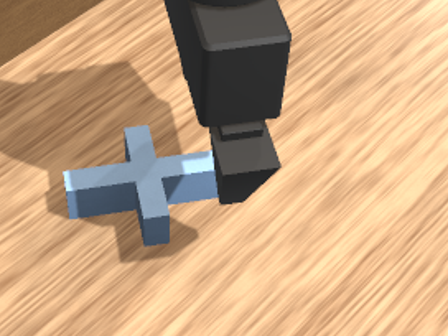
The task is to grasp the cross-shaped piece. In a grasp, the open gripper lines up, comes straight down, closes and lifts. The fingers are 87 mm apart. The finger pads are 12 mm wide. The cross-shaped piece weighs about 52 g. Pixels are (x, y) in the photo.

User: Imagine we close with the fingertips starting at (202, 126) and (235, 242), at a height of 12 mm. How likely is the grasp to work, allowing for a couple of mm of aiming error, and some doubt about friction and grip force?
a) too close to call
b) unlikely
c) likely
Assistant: c
